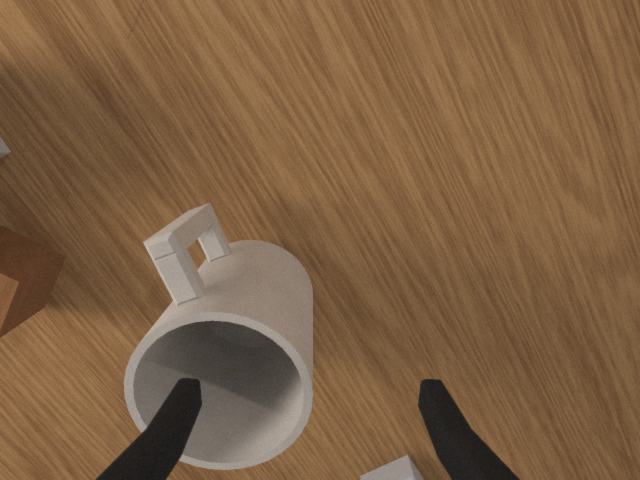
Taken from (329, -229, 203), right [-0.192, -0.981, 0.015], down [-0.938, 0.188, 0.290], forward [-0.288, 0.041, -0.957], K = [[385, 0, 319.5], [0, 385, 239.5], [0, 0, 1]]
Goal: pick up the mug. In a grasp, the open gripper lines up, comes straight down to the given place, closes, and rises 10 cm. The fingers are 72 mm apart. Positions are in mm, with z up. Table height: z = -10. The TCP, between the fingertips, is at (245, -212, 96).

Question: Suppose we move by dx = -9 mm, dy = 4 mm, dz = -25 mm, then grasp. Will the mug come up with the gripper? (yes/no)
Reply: yes

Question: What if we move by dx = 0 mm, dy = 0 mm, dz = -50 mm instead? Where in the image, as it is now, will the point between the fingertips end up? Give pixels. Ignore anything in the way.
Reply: (311, 320)

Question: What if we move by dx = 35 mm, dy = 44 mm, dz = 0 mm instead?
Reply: (146, 324)

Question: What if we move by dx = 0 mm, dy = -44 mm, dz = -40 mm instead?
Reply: (412, 313)

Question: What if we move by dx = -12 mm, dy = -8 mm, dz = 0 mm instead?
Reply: (340, 418)
